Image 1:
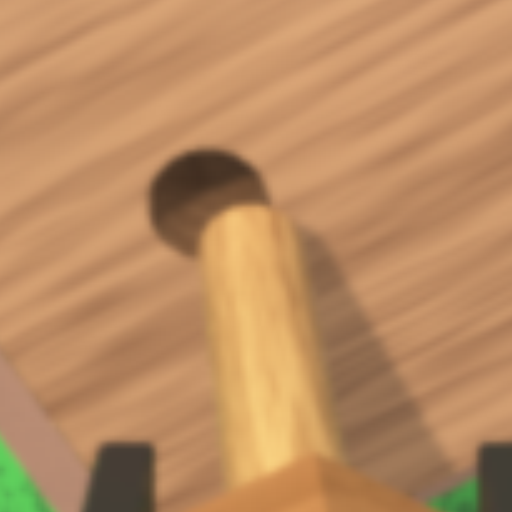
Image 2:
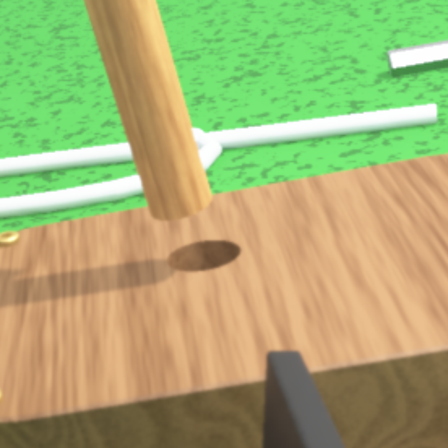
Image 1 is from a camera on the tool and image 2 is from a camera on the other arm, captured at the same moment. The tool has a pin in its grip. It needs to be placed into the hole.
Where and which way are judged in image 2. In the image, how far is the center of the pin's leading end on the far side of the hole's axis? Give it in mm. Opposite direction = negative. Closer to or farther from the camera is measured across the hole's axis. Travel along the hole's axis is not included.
-3.6
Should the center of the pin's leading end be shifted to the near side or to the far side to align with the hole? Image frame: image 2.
Far side
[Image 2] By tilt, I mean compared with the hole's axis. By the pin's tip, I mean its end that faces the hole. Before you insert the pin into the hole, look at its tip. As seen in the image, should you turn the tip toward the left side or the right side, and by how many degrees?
The left side, 6 degrees
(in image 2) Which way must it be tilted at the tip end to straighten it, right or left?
left
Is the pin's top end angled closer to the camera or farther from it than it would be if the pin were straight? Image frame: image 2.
It's angled closer to the camera.
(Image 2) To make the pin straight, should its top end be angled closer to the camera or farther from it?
It should be angled farther from the camera.
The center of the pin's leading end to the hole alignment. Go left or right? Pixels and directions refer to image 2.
Right
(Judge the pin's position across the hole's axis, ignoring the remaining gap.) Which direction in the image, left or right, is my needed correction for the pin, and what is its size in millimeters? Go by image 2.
Right, 2.0 mm
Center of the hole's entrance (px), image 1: (208, 205)
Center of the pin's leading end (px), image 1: (251, 252)
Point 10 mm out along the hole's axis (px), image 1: (203, 252)
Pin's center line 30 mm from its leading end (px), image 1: (281, 447)
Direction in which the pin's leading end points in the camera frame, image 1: [-0.10, -0.49, 0.86]
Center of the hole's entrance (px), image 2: (203, 255)
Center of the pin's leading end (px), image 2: (181, 205)
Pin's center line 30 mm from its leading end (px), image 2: (122, 10)
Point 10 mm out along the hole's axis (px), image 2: (193, 193)
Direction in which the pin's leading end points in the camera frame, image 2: [0.30, 0.86, 0.41]
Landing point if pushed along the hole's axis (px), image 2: (191, 267)
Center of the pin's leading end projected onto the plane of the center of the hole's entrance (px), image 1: (253, 205)
